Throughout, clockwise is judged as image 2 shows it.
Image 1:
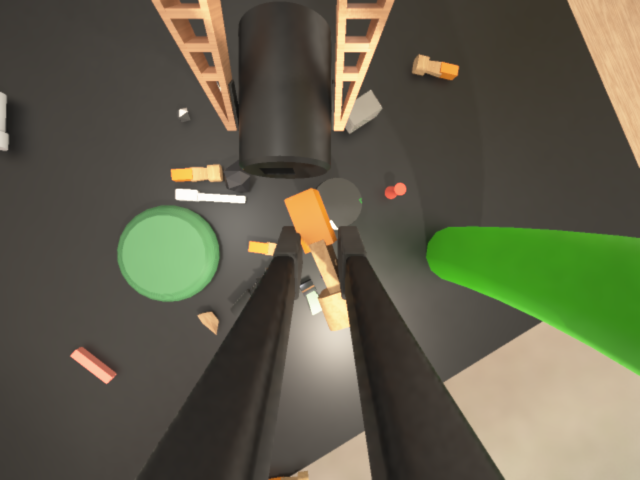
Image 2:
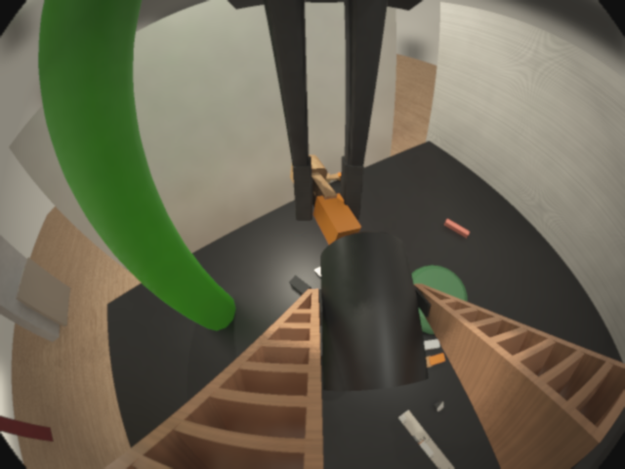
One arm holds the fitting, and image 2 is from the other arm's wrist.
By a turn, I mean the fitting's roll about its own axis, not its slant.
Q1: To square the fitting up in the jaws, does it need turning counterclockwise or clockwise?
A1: counterclockwise
